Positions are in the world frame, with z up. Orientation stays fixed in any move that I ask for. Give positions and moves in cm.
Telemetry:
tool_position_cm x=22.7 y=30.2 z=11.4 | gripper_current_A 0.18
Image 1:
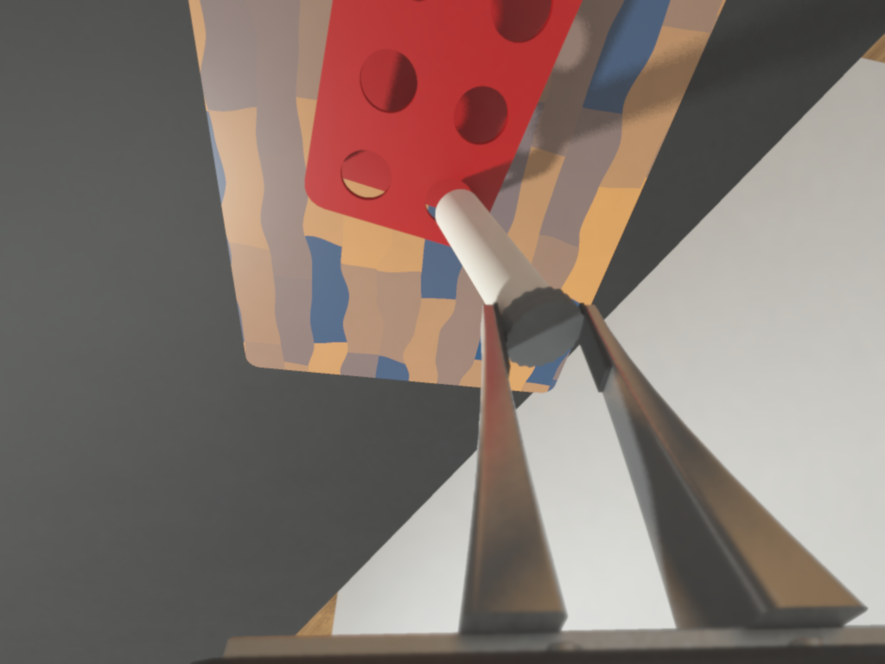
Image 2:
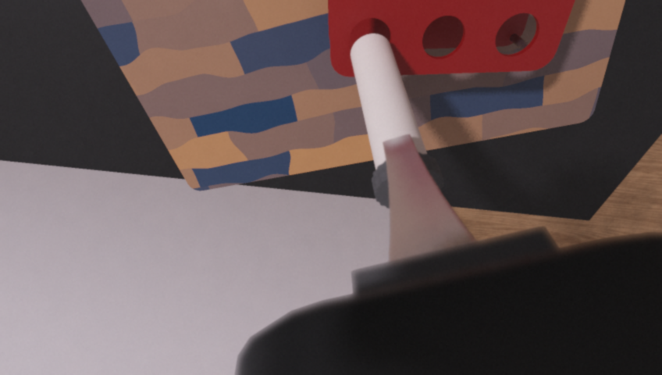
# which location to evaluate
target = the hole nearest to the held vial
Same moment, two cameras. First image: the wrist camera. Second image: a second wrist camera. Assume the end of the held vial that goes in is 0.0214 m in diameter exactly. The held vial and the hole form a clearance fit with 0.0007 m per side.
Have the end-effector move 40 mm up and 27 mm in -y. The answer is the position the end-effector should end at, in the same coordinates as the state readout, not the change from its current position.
x=22.7 y=27.5 z=15.4
